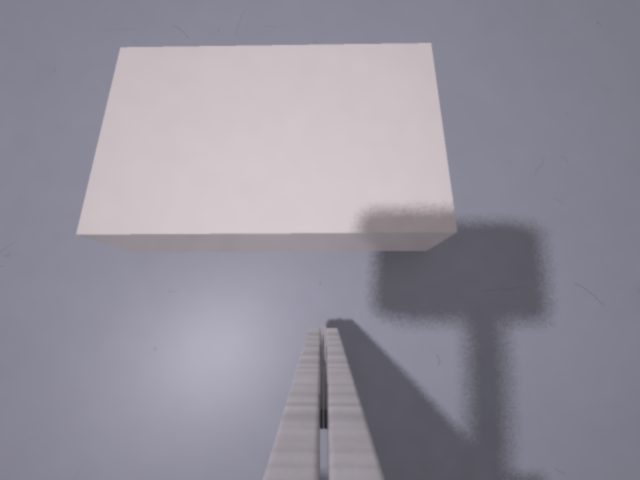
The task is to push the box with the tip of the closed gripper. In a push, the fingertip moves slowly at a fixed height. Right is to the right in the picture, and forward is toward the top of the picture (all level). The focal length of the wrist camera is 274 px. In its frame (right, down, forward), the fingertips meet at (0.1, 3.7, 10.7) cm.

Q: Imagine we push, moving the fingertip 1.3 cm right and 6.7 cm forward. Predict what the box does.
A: It slides, and turns counterclockwise by about 20° (seen from above).

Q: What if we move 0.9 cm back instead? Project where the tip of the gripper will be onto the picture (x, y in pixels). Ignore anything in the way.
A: (323, 361)
